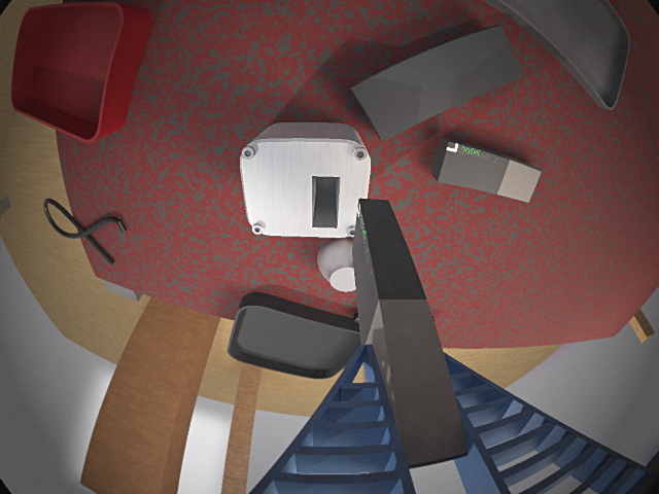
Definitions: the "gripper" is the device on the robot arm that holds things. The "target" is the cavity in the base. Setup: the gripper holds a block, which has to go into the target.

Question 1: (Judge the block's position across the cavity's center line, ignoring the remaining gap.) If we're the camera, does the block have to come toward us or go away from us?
toward us

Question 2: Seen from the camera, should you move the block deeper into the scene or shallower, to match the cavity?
Shallower

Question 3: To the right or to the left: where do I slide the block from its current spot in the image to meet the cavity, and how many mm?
To the left, 17.8 mm

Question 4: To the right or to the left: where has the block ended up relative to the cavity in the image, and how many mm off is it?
To the right, 17.8 mm

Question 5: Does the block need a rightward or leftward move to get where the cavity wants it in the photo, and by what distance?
Leftward, 17.8 mm
